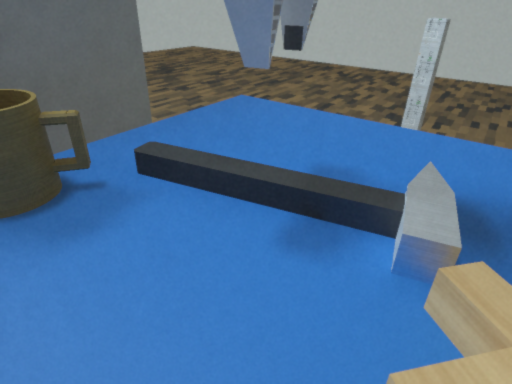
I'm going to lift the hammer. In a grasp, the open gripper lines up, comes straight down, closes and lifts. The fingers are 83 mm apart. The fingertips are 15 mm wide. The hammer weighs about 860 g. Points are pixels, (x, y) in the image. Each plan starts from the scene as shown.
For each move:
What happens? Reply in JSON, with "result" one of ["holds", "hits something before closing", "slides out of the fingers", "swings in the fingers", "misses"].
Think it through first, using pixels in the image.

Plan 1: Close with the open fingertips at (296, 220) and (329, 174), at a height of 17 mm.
Way in: clear.
The fingers overlap it by 7 mm from their tips.
Width at the pads: 30 mm
Once gripped, the pads press on it about 5° from head-on.
Weight: about 860 g
Center of mass: (401, 214), 66 mm horizontally from the middle of where it's gripped
That's more twist than the pads can resist.
Answer: {"result": "swings in the fingers"}

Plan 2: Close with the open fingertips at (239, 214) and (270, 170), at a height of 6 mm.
Way in: clear.
The fingers overlap it by 18 mm from their tips.
Width at the pads: 29 mm
Once gripped, the pads press on it head-on.
Weight: about 860 g
Center of mass: (401, 214), 118 mm horizontally from the middle of where it's gripped
That's more twist than the pads can resist.
Answer: {"result": "swings in the fingers"}
